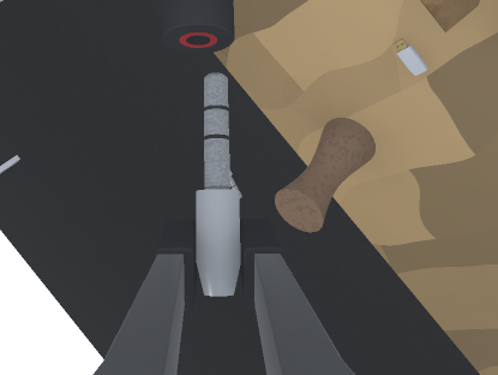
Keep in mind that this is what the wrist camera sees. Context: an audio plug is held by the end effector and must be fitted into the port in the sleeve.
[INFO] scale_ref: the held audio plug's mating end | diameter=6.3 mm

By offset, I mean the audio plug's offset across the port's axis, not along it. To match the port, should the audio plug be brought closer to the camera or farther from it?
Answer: Farther
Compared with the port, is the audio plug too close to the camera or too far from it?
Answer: Too close
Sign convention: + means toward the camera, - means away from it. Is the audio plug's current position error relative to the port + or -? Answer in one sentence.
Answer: The error is +.
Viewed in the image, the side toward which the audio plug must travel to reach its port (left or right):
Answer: Left
